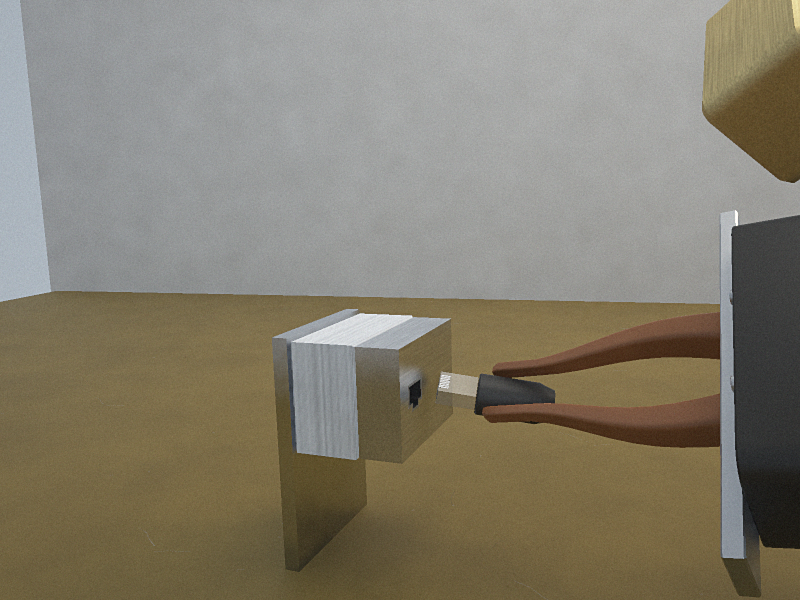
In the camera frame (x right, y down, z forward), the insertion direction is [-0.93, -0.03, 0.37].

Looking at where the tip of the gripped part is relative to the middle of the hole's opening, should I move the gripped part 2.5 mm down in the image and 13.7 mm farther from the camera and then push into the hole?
Not yet. That move goes the wrong way. Swing the gripped part's tail end 4.6° up in the image and 15.8° closer to the camera, pivoting on its tip. Twist it 22.2° clockwise, as seen from its tail end. Move the gripped part 2.5 mm down in the image and 13.7 mm closer to the camera. Then guide it straight in.
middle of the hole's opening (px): (415, 392)
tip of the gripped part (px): (438, 387)
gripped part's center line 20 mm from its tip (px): (489, 395)
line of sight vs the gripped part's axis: 87.4°
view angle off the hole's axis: 69.8°
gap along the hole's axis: 4.3 mm
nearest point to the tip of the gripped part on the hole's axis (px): (425, 392)
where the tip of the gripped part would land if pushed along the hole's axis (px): (427, 386)
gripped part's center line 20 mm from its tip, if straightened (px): (488, 391)
